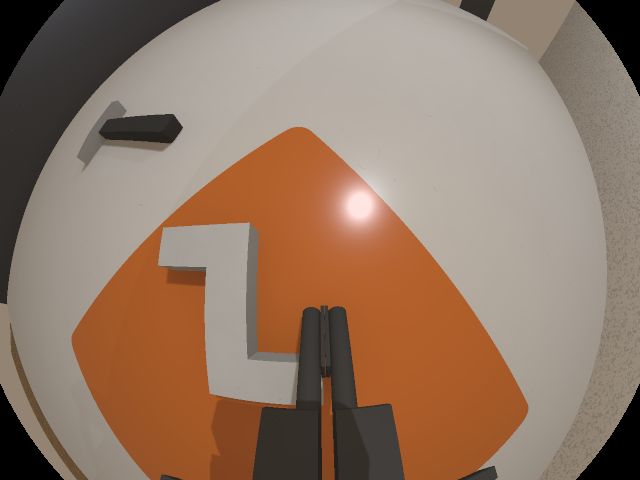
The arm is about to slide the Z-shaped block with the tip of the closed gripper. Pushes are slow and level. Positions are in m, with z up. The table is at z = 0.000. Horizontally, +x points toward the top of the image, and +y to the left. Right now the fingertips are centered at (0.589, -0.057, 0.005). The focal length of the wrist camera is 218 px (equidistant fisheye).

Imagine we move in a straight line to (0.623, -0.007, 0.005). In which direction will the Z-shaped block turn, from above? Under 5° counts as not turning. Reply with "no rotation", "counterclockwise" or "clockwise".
counterclockwise

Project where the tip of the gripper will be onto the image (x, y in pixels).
(238, 250)
